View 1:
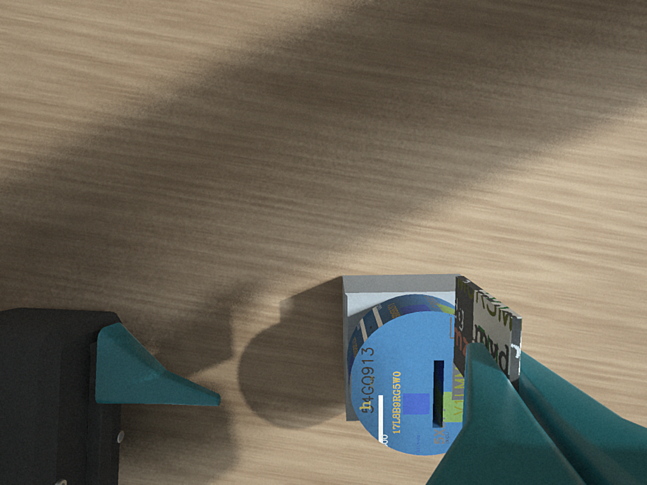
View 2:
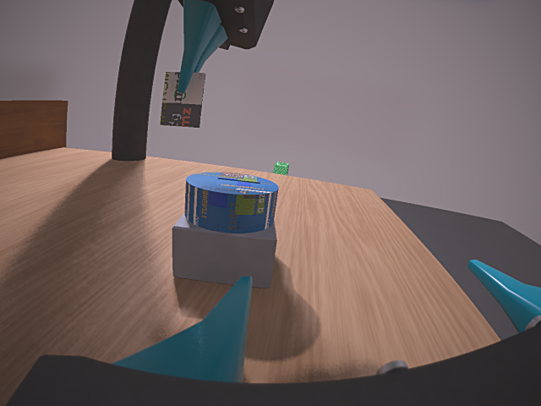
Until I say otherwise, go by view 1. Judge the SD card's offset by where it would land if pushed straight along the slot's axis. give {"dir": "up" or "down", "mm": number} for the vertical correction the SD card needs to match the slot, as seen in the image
{"dir": "down", "mm": 38}

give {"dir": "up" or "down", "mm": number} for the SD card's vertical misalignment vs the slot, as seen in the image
{"dir": "up", "mm": 38}

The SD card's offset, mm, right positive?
-4 mm

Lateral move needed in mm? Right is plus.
4 mm

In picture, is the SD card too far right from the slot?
No
